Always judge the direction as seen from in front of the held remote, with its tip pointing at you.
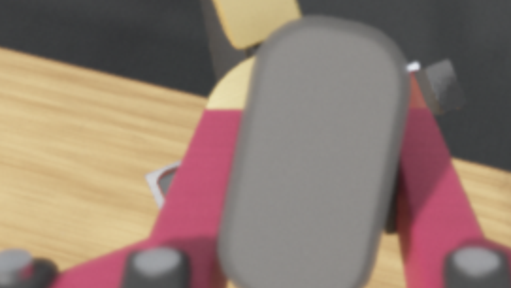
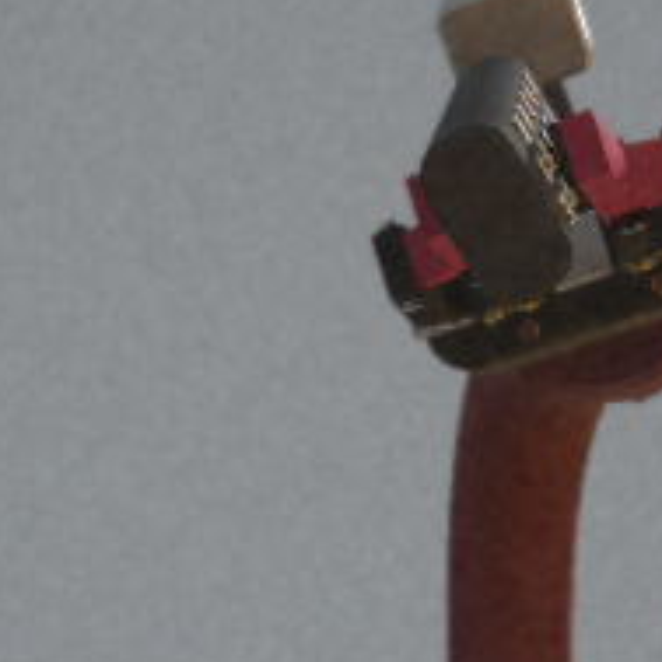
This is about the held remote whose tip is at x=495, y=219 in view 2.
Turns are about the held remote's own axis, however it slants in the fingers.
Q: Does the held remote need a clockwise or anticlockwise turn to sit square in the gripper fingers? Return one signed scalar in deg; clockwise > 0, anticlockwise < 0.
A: +11
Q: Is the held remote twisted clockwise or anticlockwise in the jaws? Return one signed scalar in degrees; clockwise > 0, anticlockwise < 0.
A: -11
